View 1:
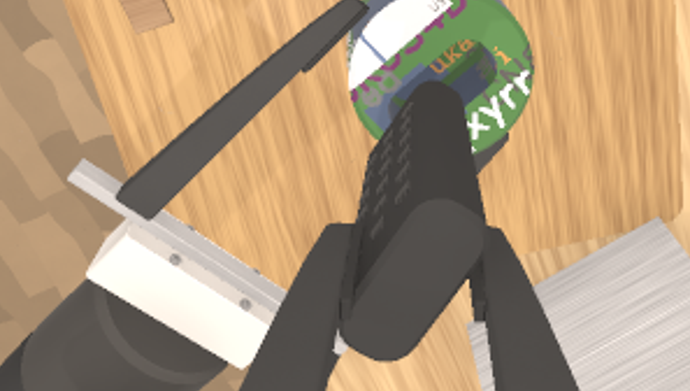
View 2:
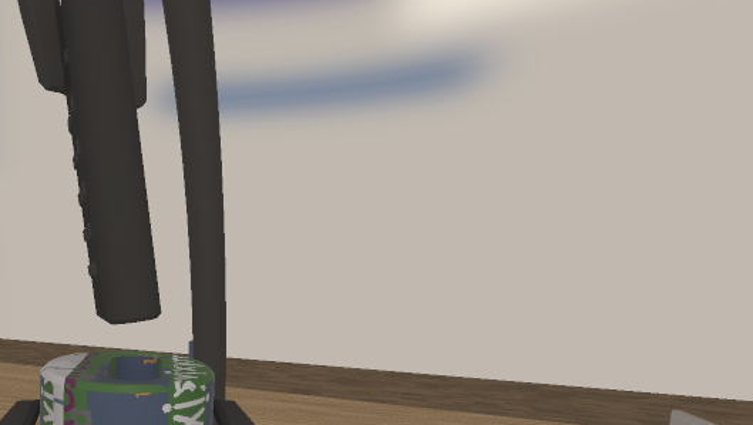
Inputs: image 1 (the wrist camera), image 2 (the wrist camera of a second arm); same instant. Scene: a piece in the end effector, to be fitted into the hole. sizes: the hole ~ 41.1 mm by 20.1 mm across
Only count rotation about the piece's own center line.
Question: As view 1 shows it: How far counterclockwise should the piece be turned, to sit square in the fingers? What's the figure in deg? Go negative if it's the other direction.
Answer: 32
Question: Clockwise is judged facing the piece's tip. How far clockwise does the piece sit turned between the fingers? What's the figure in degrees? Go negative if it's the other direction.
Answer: -32
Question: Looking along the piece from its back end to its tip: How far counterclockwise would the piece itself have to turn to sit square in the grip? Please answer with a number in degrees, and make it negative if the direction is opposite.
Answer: 32
